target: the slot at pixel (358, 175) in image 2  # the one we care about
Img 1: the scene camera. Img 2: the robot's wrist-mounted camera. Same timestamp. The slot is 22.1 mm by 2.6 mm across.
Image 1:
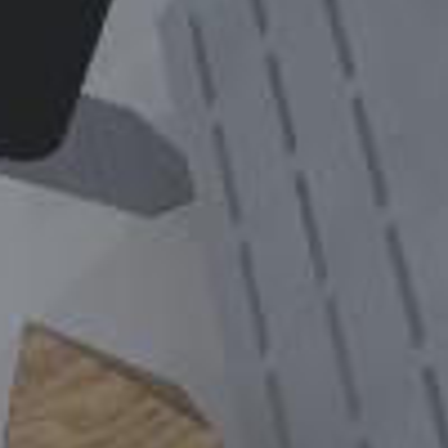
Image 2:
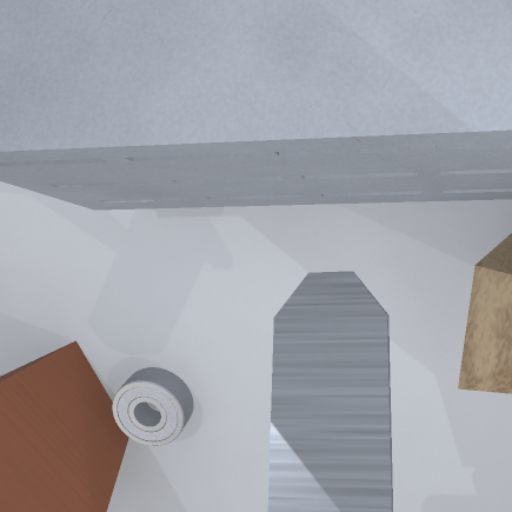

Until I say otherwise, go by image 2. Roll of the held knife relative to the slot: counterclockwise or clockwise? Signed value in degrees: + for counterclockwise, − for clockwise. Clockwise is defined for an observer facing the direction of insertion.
2.1
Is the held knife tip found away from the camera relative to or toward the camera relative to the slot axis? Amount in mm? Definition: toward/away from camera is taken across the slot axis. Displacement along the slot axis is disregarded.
Away, 4.1 mm
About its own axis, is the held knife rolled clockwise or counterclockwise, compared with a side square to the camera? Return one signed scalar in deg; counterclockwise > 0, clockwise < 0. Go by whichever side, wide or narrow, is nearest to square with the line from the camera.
14.6
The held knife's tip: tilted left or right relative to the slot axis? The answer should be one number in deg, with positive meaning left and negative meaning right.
1.2
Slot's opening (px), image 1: (310, 224)
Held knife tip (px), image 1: (189, 177)
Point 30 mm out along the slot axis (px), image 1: (129, 167)
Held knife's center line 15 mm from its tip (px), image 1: (97, 149)
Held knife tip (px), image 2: (331, 272)
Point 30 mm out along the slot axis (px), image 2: (357, 341)
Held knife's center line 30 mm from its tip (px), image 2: (330, 448)
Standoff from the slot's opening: 17.7 mm
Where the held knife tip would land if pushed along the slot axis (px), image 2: (333, 180)
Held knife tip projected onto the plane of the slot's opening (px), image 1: (293, 210)
